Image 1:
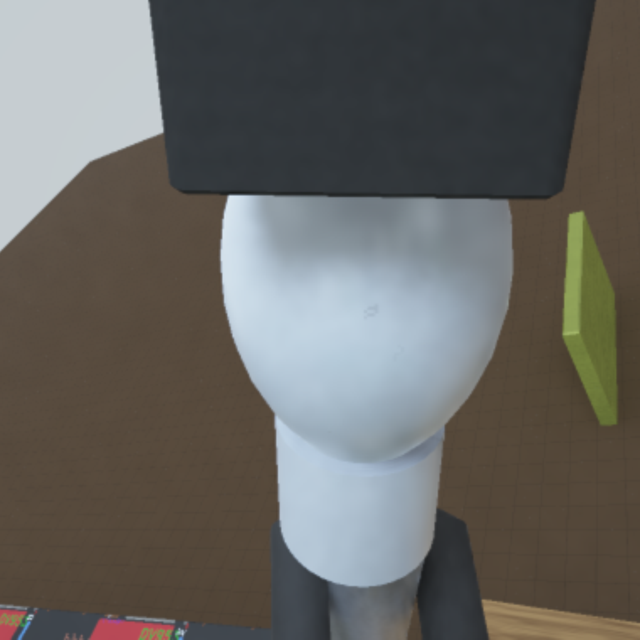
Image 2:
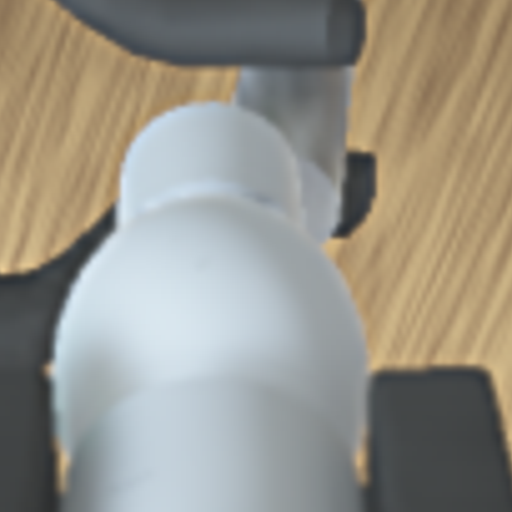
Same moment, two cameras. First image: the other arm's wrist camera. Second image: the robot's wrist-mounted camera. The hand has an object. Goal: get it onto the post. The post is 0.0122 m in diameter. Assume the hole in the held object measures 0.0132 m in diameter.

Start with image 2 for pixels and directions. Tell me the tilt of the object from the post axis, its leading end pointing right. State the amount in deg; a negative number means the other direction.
-6

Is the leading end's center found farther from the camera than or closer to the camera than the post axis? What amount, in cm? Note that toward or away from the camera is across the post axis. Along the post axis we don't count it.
closer, 0.25 cm

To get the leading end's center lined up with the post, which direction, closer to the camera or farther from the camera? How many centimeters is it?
farther, 0.25 cm

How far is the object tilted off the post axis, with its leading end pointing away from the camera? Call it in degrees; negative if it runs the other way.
4

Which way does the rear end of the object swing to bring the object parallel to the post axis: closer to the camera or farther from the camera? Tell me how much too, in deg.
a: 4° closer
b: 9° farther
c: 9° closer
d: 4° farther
d

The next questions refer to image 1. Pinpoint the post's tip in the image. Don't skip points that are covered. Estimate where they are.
(385,486)

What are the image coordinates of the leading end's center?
(356,519)

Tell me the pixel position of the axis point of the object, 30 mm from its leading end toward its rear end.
(362,293)

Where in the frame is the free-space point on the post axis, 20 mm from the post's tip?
(402,366)

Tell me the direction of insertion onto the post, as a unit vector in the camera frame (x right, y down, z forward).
[0.00, 0.81, 0.58]

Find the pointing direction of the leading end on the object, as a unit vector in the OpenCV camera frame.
[0.04, 0.87, 0.48]

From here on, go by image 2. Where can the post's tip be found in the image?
(275,208)

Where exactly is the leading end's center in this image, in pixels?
(210,184)

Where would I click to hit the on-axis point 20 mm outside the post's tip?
(257,327)

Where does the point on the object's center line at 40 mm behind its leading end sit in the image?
(211,426)

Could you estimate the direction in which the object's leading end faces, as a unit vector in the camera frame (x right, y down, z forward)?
[0.01, -0.56, 0.83]

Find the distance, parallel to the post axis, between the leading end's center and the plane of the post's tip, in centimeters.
0.19 cm

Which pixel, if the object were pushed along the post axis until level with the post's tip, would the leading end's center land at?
(212,173)

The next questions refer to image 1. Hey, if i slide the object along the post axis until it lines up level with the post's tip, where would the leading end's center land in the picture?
(355,529)
